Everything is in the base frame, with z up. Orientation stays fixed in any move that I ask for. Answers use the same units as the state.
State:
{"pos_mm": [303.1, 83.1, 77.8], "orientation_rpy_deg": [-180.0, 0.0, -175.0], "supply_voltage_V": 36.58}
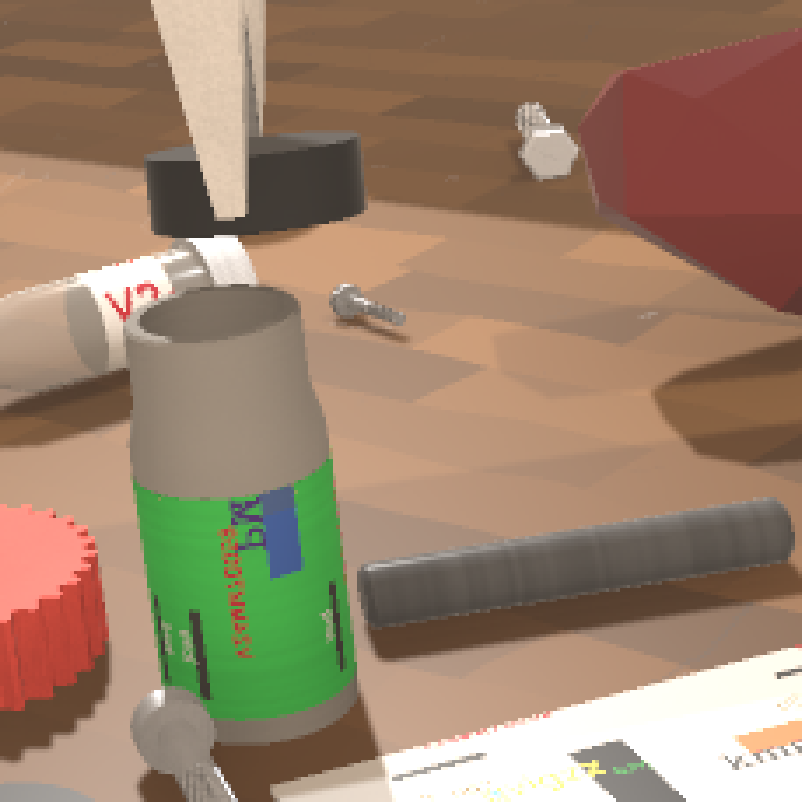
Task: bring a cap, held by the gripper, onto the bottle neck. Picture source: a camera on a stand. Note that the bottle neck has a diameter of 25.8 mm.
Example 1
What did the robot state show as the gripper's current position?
[303.1, 83.1, 77.8]

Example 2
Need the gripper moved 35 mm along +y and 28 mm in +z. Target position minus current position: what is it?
[0.0, 35.0, 28.0]
